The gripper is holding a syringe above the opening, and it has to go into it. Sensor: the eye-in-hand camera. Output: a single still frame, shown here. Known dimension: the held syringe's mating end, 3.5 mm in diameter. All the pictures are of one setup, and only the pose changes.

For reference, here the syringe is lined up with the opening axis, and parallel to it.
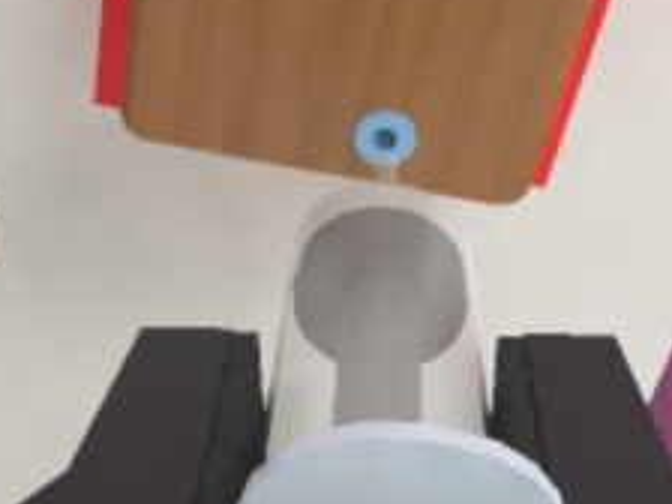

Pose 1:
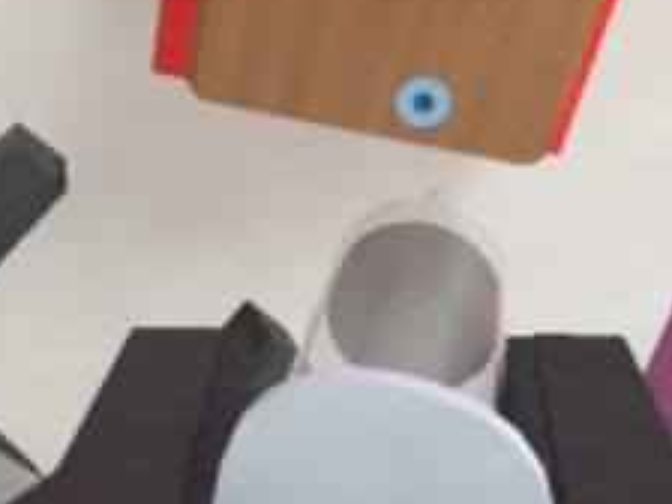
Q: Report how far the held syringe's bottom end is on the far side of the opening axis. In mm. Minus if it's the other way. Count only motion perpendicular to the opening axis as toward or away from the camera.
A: 2.4

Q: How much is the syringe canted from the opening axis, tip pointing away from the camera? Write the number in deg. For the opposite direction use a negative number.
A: 7

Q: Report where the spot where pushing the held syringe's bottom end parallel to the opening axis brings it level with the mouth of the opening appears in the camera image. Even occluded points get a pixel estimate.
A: (432, 114)

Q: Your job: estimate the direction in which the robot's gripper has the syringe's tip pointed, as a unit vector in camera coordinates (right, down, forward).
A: [0.14, -0.32, 0.94]

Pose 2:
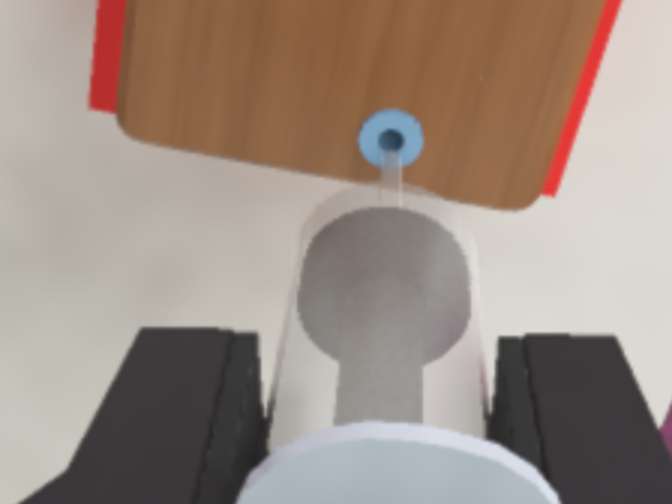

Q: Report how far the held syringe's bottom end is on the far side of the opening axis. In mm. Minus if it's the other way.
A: 2.9

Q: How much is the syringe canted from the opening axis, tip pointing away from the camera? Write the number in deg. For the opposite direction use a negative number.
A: -2

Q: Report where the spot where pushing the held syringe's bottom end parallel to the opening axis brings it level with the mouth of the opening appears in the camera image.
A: (390, 157)

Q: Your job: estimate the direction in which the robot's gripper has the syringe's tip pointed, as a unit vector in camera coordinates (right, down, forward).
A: [0.03, -0.44, 0.90]

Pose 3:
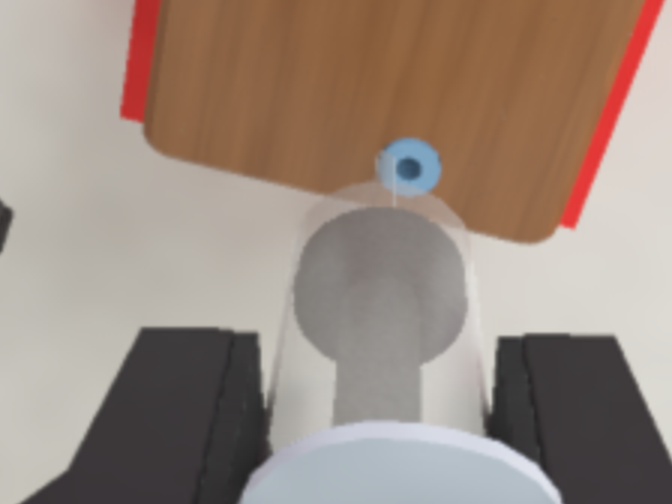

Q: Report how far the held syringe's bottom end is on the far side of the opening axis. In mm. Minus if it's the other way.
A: -1.5

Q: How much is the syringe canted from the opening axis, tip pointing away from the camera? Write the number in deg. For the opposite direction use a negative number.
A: -2

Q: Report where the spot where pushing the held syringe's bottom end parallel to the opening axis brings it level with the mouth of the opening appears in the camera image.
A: (384, 157)

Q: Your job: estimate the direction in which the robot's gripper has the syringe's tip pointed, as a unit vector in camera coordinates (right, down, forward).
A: [0.01, -0.44, 0.90]

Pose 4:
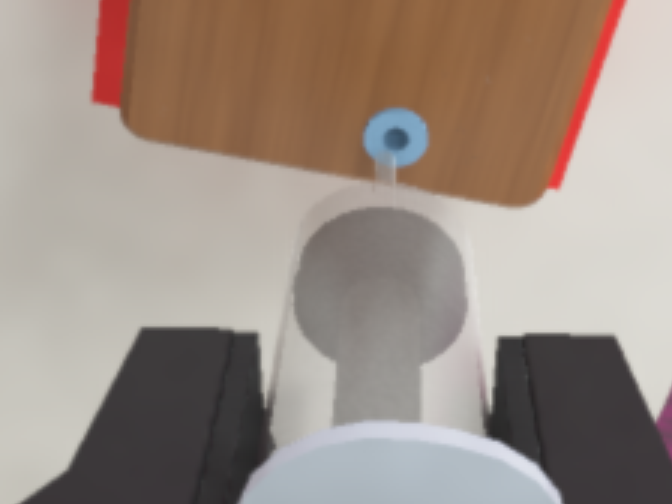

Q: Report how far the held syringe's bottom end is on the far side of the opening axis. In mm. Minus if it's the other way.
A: 3.4

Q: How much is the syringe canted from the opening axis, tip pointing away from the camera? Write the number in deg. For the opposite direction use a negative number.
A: 0

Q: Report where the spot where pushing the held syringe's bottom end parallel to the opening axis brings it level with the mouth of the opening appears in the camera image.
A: (384, 158)

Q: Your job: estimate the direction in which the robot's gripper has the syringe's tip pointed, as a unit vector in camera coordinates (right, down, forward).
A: [0.01, -0.44, 0.90]

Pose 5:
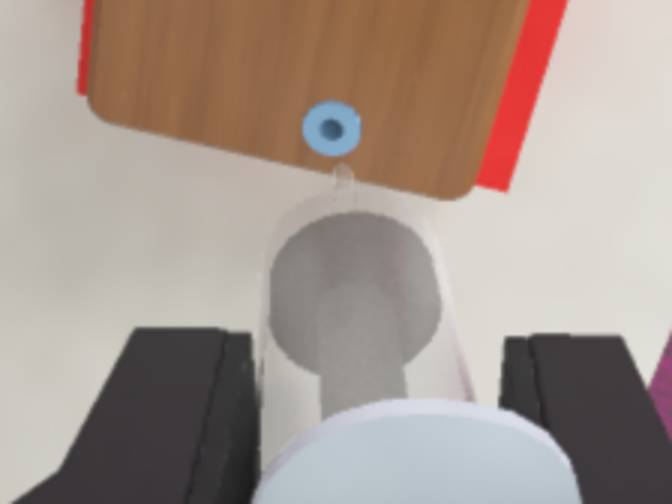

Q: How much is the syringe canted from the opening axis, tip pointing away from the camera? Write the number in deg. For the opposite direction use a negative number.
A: 3

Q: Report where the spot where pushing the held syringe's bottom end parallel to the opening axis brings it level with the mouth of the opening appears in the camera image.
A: (351, 134)

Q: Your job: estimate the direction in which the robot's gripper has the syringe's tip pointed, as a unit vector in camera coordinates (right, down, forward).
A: [-0.10, -0.39, 0.91]

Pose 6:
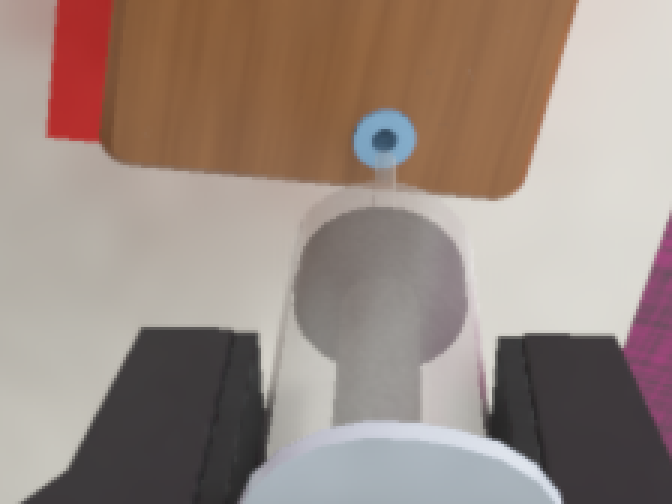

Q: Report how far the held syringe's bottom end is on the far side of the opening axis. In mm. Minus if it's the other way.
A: 2.0

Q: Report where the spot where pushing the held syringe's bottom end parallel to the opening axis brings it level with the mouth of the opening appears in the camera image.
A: (382, 152)

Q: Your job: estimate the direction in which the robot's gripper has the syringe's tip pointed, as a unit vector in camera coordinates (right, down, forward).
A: [0.01, -0.44, 0.90]

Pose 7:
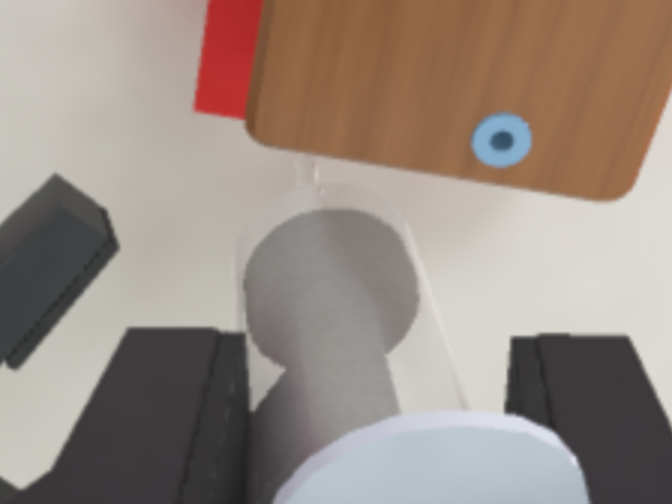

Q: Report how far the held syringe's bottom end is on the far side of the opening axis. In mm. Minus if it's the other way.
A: -5.8

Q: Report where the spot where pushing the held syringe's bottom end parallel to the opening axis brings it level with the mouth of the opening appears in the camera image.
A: (308, 126)

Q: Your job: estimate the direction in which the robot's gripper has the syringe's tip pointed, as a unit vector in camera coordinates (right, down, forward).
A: [-0.19, -0.43, 0.88]
